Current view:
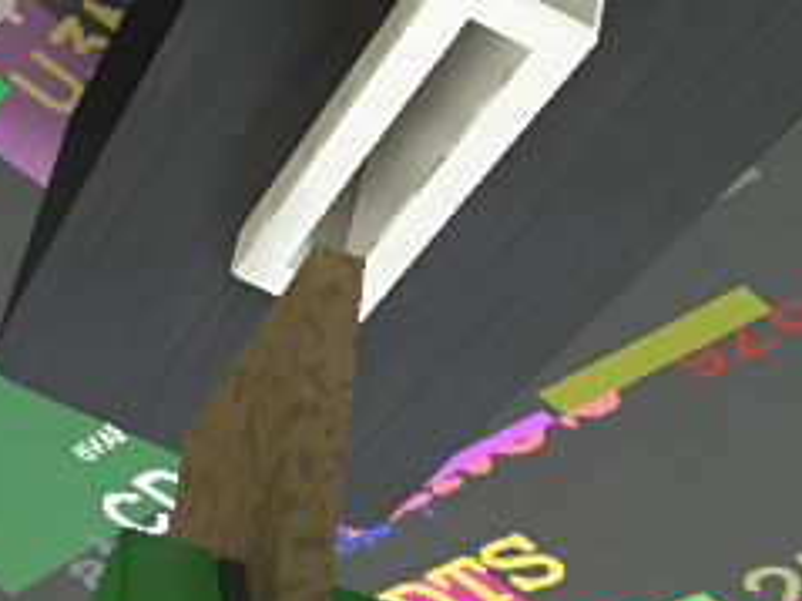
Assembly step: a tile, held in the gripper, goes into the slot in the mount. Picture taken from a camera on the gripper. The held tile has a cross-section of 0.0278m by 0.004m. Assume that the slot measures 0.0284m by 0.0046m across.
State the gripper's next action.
Tilt the tile's back end 6.0 degrees left and 2.0 degrees to the near side, pivoting on its tip. Turn it 2.3 degrees clockwise, as seen from its back end. Move the tile 5.9 mm right and 17.3 mm to the near side. Then guide it straight in.
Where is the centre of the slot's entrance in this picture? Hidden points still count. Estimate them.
(395, 168)
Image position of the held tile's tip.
(268, 352)
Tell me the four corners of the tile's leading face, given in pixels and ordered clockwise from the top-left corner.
(316, 239), (366, 256), (227, 448), (183, 434)
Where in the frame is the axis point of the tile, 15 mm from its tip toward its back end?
(248, 514)
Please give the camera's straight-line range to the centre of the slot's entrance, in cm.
15.2 cm
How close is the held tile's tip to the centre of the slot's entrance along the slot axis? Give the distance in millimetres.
4.7 mm
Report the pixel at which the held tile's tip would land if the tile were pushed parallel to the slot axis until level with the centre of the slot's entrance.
(280, 306)
